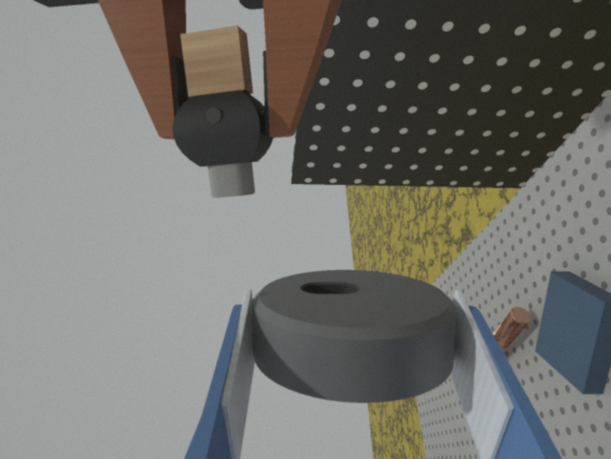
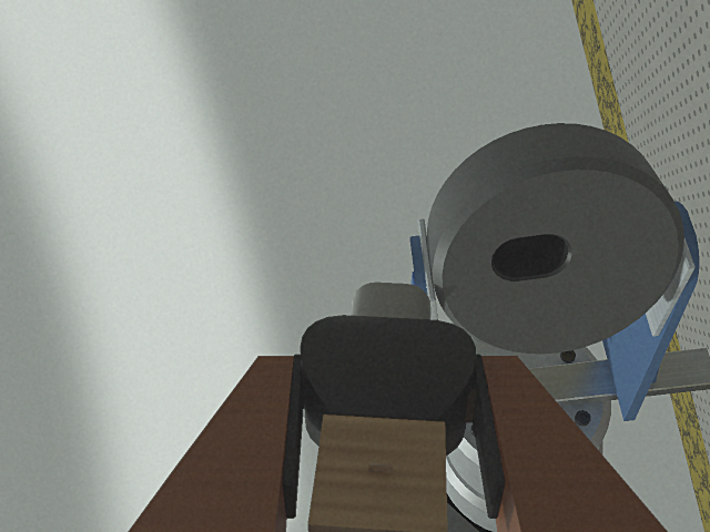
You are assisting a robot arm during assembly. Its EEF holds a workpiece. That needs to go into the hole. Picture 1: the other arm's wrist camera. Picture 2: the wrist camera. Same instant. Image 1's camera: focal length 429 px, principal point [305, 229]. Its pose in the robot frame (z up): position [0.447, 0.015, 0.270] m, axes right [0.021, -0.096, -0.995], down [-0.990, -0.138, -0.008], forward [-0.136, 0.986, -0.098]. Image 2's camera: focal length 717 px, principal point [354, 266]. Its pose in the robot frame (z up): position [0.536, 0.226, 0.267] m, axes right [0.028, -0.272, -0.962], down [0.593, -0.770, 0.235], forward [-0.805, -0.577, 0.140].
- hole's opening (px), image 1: [330, 287]
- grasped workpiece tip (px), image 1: [233, 195]
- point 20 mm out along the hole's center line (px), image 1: [330, 216]
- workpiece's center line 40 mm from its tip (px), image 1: [217, 57]
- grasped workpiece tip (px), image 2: [391, 300]
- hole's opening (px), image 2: [531, 258]
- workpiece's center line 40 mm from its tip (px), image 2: [379, 501]
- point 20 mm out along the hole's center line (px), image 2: [553, 322]
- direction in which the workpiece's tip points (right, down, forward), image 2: [0.08, -0.62, 0.78]
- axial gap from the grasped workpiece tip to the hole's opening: 24 mm
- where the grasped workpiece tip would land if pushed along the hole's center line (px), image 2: [385, 221]
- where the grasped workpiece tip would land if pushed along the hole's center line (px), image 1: [235, 274]
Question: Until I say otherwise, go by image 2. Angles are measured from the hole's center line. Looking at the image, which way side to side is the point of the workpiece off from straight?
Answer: Right
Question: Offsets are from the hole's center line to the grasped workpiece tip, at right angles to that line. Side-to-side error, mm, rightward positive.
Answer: -28 mm
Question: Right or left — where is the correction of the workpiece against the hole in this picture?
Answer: Right
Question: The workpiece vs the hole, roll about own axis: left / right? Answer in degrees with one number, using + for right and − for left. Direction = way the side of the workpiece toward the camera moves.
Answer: 9
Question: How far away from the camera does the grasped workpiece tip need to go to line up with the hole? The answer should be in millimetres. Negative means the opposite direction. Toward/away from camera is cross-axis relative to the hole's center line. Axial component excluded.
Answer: 17
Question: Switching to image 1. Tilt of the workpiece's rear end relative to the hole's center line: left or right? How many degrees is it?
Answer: left, 5 degrees
